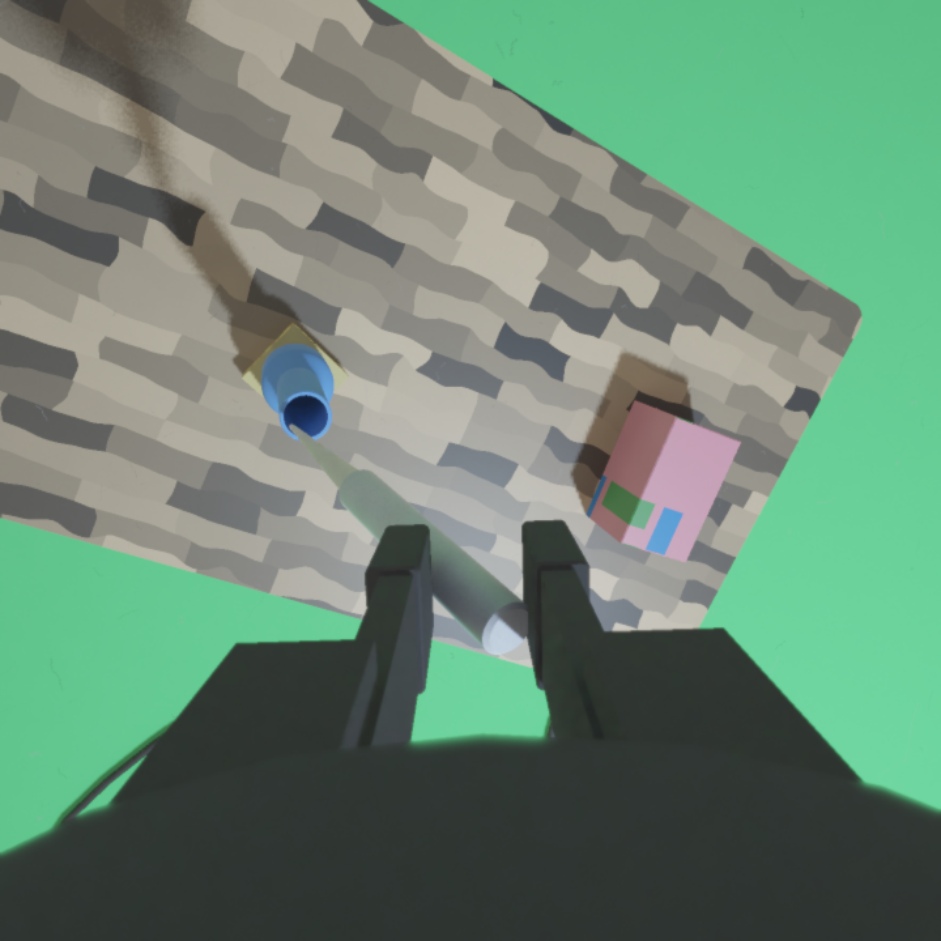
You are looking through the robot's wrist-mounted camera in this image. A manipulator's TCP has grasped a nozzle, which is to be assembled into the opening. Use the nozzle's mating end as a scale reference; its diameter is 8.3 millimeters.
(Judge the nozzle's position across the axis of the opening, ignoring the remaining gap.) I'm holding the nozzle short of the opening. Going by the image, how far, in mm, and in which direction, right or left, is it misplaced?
5 mm, left

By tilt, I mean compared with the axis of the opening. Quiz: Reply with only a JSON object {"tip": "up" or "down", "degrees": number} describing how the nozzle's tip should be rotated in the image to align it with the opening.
{"tip": "down", "degrees": 8}

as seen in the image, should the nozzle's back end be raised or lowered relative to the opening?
it should be raised.

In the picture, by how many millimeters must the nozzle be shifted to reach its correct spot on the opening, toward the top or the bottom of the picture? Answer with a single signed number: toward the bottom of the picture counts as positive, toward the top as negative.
-2 mm

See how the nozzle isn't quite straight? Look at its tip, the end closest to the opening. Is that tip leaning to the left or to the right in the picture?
Left
